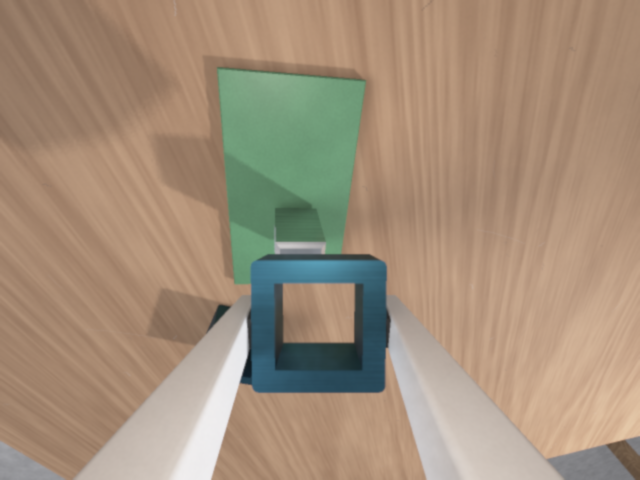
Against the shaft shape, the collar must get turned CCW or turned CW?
CW
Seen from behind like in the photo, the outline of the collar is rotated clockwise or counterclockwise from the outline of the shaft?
counterclockwise
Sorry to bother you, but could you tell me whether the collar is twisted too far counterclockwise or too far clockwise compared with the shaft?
Counterclockwise
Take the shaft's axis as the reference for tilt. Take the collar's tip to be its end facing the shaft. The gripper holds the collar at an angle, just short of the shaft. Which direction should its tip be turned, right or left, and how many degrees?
Left, 4 degrees
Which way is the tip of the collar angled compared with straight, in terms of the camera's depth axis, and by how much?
Away from the camera, 30°
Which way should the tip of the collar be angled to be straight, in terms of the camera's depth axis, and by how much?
Toward the camera, 30°
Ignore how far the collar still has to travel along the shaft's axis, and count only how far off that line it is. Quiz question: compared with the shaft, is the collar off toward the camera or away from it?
Away from it
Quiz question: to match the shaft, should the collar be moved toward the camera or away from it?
Toward it
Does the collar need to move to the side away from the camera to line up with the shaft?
No
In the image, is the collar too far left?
No
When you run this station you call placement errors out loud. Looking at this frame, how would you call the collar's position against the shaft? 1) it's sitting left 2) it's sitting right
2
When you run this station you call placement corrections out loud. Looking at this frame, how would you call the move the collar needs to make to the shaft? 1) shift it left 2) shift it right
1
